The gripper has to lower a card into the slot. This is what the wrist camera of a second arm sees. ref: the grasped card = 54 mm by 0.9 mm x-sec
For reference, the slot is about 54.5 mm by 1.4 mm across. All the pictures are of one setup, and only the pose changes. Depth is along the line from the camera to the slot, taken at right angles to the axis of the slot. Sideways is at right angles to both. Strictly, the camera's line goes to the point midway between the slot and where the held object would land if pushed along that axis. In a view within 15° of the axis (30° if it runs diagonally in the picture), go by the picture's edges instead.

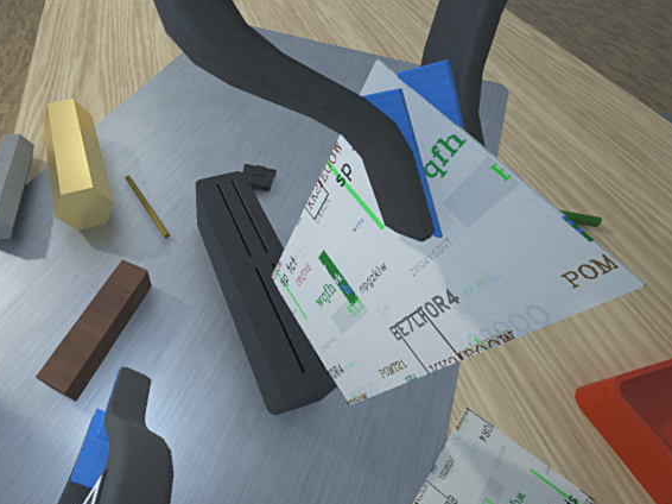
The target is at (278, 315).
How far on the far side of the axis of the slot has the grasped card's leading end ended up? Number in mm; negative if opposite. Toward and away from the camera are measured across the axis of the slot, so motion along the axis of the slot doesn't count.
-13.3
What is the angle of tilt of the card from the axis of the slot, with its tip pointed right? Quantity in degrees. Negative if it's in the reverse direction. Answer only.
-5
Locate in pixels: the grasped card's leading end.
(307, 335)
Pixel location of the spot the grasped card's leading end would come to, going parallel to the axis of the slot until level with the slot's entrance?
(295, 354)
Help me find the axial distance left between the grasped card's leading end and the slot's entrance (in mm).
21.4

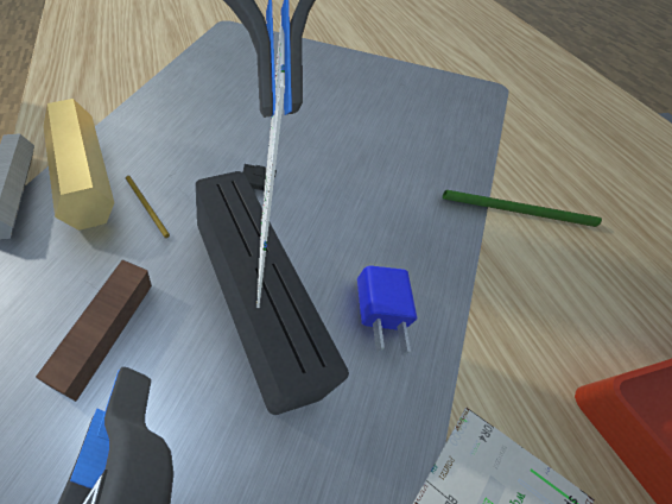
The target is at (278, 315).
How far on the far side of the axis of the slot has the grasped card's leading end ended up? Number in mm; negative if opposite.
18.1
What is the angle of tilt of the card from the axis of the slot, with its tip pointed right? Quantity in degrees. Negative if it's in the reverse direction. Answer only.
5
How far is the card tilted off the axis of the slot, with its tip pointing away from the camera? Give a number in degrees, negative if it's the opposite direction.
-6
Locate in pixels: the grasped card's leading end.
(260, 259)
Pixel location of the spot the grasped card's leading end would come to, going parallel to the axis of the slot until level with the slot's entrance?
(257, 274)
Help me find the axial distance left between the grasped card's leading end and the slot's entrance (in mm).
13.5

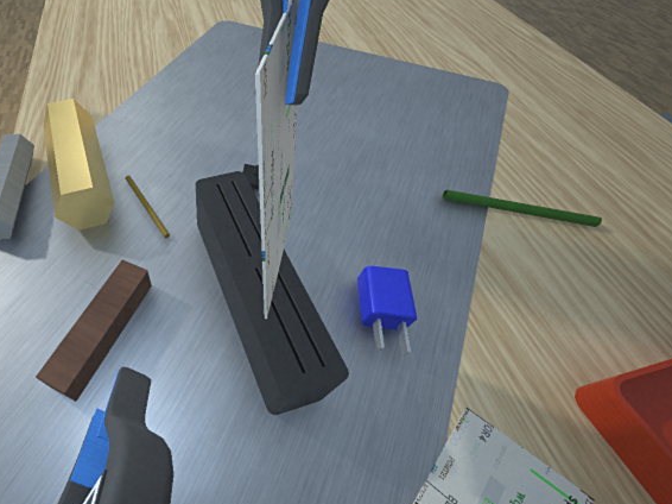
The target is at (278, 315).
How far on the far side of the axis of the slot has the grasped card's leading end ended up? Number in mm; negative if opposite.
9.7
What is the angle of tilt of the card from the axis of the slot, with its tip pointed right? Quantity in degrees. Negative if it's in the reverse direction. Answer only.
10
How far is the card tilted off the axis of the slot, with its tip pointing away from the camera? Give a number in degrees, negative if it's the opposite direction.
-2
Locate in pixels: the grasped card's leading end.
(279, 262)
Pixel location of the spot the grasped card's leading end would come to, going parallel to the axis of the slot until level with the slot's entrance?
(269, 293)
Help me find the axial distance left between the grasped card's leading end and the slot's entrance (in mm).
25.6
